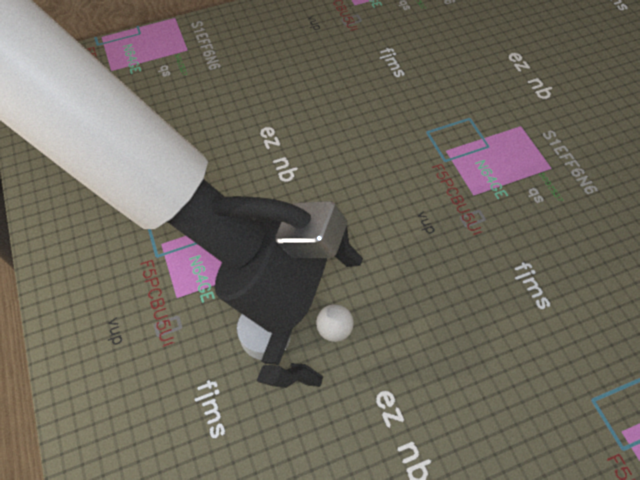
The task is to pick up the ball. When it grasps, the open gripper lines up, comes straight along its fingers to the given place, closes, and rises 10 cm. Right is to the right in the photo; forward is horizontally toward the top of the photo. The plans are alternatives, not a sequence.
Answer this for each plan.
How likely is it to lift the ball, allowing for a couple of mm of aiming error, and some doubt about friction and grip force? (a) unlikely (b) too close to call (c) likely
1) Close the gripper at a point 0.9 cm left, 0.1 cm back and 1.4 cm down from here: c
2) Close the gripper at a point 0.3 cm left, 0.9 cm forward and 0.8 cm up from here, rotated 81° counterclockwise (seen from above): a
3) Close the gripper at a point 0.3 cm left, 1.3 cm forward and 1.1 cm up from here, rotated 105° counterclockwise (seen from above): a
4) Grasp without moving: b
